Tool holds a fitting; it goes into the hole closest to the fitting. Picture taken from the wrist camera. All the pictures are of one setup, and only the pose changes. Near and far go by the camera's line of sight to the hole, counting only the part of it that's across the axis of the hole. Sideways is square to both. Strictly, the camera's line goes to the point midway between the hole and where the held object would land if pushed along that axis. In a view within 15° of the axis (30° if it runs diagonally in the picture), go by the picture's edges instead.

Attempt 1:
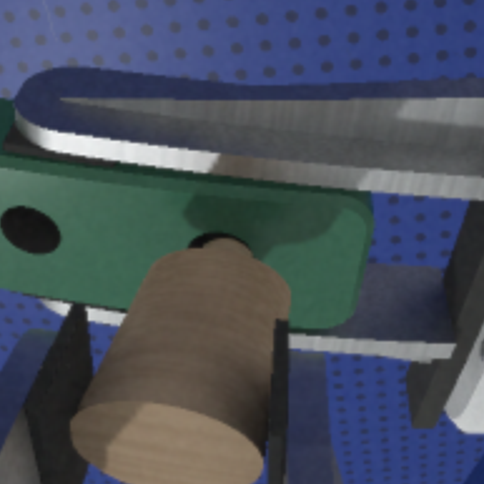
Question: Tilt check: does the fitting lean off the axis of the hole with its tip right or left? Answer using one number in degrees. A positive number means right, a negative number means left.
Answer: +5
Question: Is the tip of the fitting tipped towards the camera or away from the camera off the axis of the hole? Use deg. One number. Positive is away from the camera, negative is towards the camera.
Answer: +18
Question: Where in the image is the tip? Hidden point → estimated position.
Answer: (226, 264)

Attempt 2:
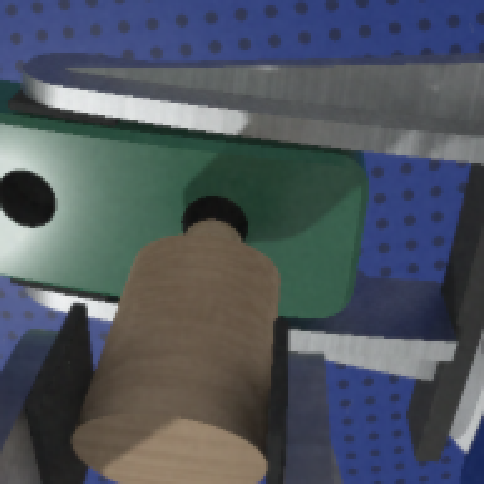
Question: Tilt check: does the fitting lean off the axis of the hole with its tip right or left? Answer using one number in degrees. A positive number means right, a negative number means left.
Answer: 0
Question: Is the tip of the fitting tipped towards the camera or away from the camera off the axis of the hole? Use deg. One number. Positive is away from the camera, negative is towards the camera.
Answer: 0
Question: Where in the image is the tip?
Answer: (213, 244)

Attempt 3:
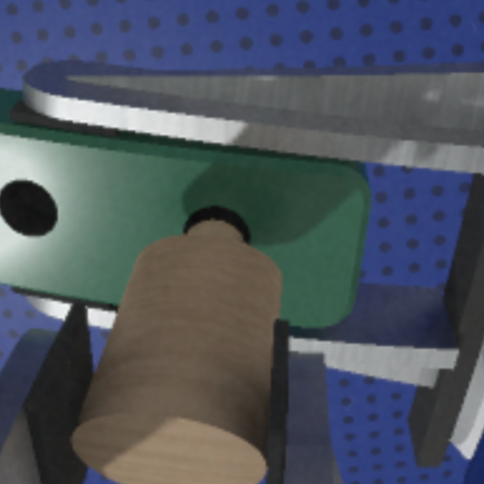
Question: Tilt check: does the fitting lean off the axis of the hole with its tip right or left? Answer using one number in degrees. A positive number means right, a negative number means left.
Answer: 0
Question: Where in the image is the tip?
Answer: (215, 244)

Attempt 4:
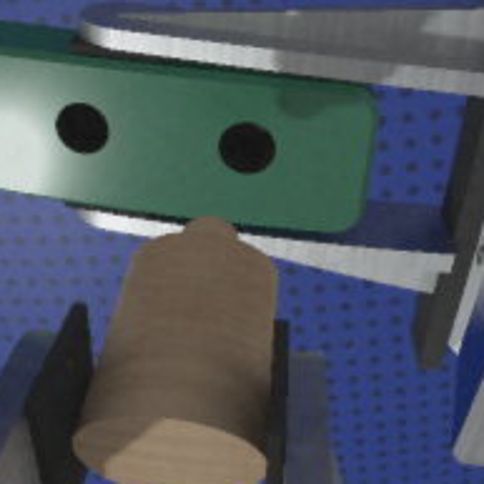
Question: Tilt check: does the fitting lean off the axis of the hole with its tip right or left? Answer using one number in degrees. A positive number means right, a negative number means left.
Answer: 0
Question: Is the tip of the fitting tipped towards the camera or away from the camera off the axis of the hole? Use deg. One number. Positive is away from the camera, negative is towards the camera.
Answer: +2
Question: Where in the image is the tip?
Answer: (210, 240)

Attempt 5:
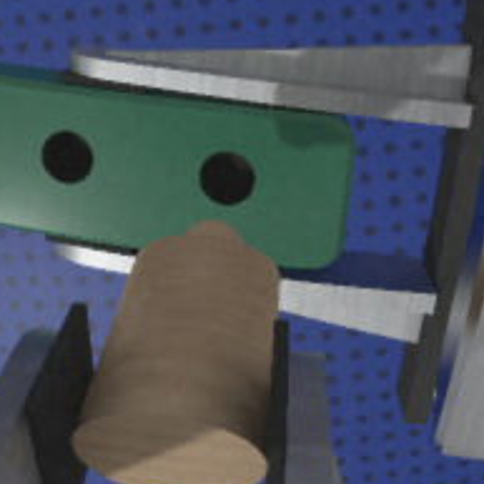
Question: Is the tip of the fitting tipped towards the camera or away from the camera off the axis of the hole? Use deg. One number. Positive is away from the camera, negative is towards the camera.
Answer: -9
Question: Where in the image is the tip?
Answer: (213, 244)

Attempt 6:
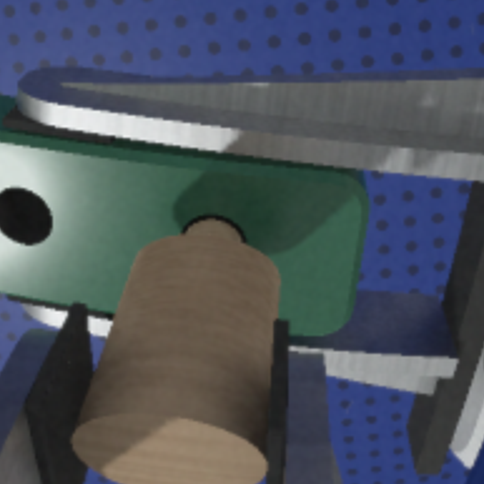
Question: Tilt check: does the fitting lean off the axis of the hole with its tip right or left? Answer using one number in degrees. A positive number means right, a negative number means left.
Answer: 0
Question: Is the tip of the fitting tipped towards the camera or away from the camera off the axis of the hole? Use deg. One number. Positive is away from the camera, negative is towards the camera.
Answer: 0
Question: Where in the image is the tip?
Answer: (213, 244)

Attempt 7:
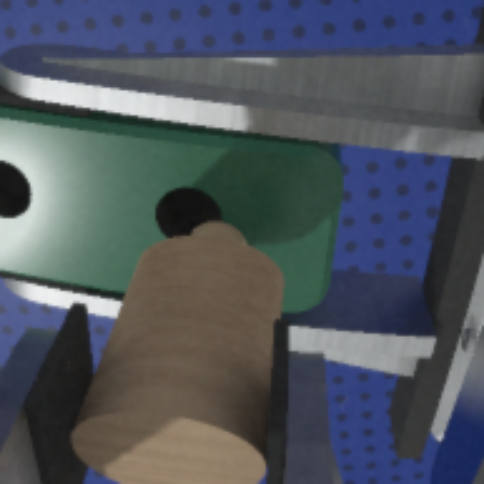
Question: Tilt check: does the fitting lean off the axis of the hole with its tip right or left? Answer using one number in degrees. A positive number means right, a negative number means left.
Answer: +1
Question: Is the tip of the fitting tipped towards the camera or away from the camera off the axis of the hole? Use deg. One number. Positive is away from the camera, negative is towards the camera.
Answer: 0
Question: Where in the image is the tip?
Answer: (217, 246)

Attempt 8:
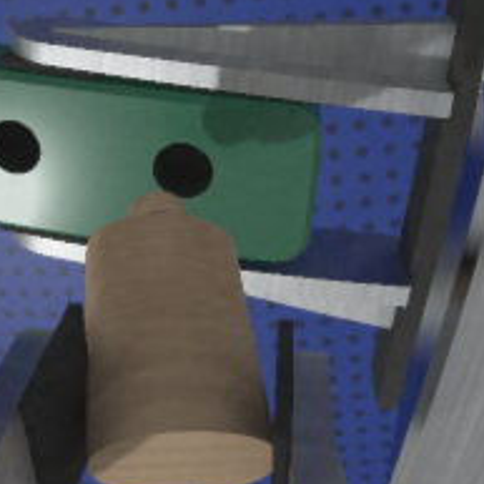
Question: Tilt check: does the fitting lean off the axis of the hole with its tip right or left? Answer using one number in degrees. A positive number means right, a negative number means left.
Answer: -15
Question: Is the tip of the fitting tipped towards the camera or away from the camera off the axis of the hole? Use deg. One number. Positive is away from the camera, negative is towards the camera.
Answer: -4
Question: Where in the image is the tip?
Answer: (157, 214)
